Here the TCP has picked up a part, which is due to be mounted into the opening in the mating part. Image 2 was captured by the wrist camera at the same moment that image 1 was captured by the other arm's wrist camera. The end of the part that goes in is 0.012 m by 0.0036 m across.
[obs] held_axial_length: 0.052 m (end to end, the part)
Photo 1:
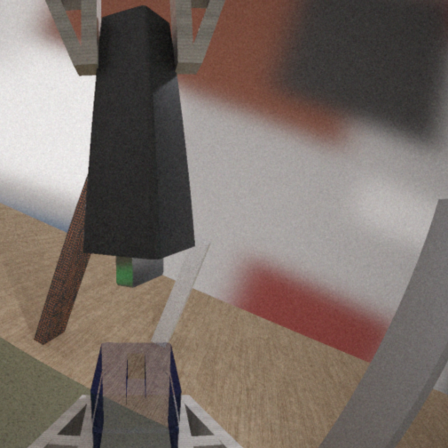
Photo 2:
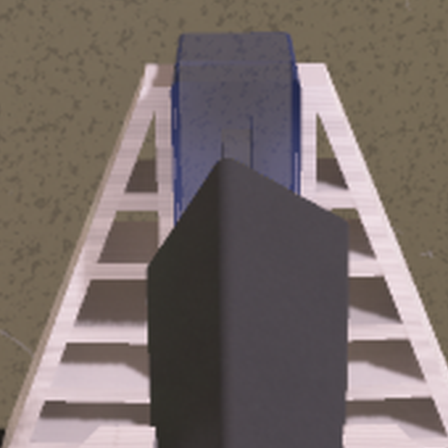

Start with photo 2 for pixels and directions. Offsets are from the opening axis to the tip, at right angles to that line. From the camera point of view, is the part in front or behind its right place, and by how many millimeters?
In front, 1 mm
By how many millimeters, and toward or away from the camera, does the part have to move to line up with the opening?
1 mm away from the camera.
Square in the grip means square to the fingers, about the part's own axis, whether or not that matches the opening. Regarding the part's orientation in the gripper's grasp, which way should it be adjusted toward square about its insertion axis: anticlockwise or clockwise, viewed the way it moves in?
Anticlockwise
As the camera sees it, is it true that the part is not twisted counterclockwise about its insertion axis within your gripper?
Yes
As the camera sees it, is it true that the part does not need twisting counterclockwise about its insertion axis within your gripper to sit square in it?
No
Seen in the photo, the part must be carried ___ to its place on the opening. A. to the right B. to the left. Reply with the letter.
B
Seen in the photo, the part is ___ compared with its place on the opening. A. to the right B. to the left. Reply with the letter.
A
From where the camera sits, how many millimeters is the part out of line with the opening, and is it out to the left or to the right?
1 mm, to the right
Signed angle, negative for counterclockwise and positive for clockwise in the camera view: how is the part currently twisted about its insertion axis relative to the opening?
32°
